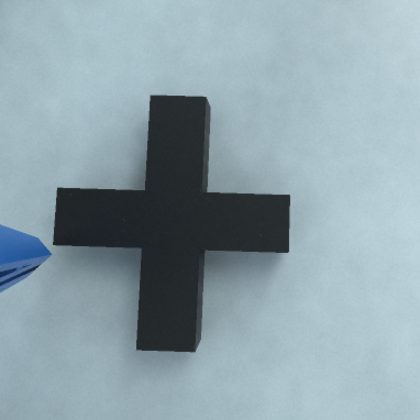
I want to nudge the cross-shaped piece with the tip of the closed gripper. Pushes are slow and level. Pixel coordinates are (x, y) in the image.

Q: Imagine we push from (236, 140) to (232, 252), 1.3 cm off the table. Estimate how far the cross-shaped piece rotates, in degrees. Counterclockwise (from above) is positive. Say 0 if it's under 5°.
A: -33
